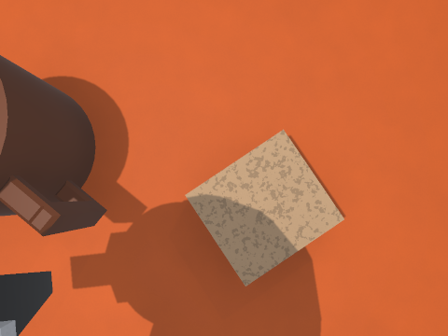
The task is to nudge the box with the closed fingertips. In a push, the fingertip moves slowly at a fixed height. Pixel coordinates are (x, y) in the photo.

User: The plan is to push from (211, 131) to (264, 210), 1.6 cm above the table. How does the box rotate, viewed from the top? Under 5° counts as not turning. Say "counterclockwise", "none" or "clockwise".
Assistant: none
